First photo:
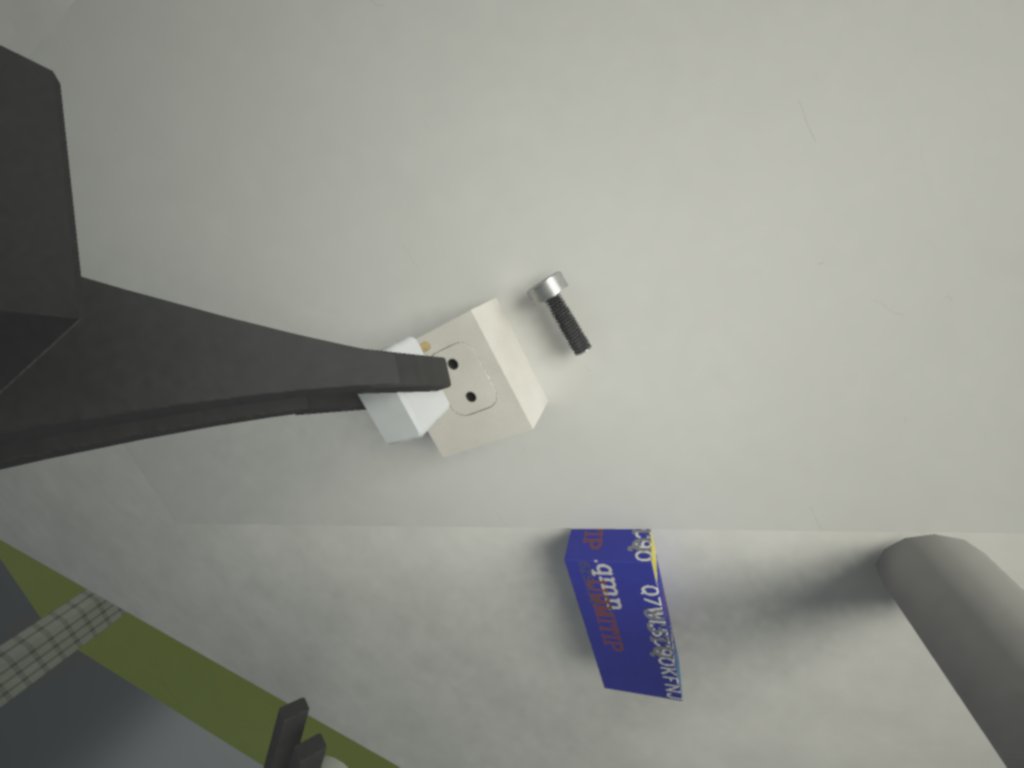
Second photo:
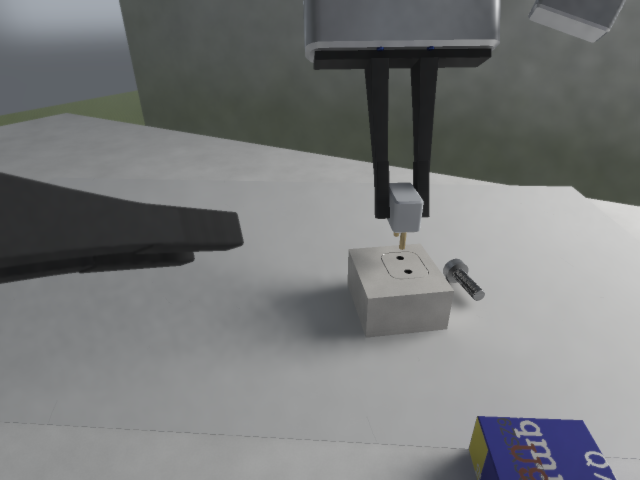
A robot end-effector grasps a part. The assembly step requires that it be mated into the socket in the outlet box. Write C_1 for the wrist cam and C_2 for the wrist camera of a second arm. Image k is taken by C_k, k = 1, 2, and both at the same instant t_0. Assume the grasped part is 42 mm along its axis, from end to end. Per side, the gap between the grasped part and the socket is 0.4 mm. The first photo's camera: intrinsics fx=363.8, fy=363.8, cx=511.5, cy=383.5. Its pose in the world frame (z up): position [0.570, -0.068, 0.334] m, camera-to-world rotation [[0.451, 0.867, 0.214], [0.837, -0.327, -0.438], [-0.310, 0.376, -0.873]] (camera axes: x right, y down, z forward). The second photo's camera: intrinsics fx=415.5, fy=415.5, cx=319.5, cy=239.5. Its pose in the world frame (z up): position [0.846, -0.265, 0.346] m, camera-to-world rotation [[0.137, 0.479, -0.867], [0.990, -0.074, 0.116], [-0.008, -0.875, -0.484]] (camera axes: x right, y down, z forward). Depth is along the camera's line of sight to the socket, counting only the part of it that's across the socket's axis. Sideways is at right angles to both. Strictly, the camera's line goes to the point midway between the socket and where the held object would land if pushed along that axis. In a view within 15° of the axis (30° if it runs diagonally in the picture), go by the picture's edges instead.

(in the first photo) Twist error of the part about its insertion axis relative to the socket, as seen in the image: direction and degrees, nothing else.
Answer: clockwise 4°

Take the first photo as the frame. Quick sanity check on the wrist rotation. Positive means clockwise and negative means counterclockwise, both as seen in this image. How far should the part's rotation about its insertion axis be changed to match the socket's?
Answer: -4°
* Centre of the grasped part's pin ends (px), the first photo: (436, 363)
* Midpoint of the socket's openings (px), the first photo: (462, 380)
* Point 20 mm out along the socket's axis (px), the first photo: (443, 396)
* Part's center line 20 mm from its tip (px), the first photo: (413, 380)
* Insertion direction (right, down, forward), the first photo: [0.31, -0.38, 0.87]
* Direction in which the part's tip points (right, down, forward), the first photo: [0.30, -0.40, 0.86]
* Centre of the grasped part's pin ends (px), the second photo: (398, 242)
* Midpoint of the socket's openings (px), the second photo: (404, 264)
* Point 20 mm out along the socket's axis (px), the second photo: (406, 241)
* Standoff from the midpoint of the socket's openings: 11.4 mm
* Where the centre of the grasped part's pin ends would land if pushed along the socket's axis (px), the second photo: (397, 254)
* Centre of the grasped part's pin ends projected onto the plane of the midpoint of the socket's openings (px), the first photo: (447, 356)

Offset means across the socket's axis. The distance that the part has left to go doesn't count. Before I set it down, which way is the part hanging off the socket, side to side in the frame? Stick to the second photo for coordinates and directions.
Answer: Left

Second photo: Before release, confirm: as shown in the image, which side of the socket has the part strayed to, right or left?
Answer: Left
